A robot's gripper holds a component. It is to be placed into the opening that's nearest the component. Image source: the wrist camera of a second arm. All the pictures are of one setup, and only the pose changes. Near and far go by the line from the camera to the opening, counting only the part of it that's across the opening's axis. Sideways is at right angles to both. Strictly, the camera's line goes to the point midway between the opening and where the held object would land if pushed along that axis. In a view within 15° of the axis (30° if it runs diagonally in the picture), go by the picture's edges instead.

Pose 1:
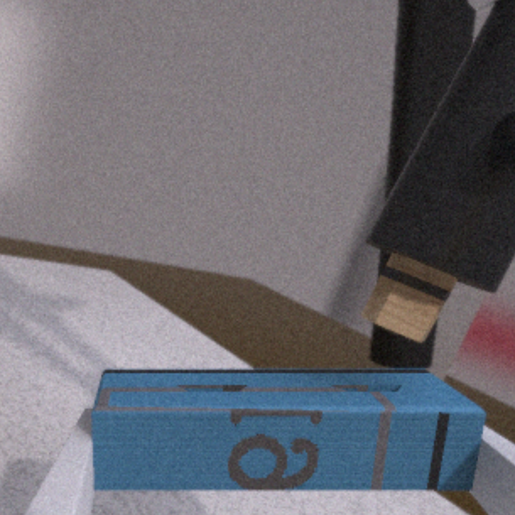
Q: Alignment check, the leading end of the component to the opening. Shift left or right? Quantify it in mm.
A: Left, 3.0 mm
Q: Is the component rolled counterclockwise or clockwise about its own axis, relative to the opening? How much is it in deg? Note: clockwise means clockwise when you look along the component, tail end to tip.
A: Clockwise, 5°
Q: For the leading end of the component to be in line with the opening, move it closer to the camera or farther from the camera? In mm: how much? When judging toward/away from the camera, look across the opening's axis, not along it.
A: Closer, 1.6 mm
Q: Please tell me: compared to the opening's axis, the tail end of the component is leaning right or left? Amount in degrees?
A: Right, 19°
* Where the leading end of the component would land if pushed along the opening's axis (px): (387, 387)

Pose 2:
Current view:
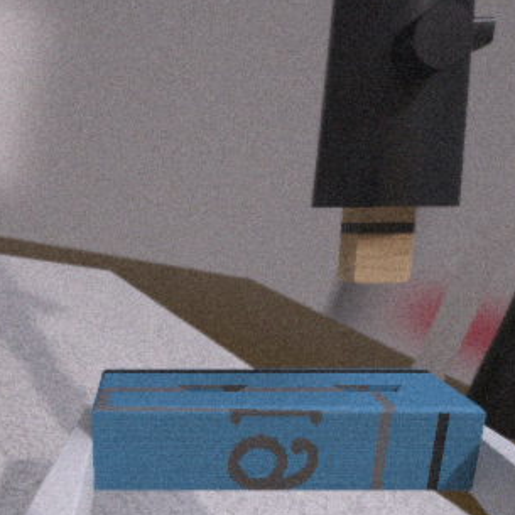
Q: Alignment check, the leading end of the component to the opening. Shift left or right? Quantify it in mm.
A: Right, 0.9 mm
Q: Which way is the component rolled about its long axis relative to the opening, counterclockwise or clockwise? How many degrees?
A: 0°
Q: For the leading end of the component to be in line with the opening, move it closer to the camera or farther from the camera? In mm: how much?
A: Farther, 1.7 mm
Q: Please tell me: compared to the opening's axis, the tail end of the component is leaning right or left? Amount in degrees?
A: Left, 1°
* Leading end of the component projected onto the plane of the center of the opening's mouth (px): (363, 390)

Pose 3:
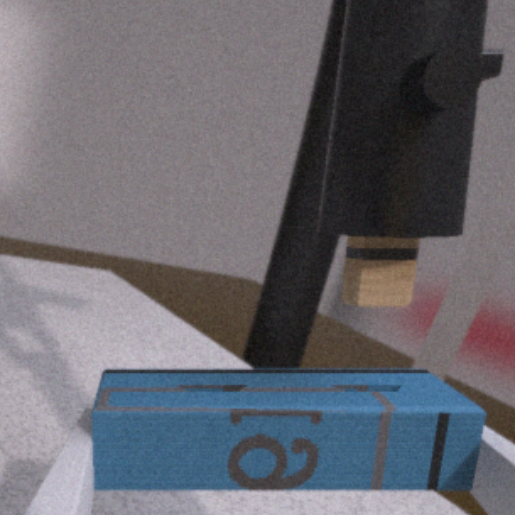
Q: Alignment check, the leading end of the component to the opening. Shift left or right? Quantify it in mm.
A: 0.0 mm
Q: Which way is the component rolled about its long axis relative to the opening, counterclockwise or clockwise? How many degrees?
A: 0°
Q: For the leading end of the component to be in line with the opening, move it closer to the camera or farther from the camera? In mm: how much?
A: 0.0 mm
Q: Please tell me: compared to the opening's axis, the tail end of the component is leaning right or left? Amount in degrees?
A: 0°
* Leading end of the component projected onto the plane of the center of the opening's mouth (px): (369, 388)
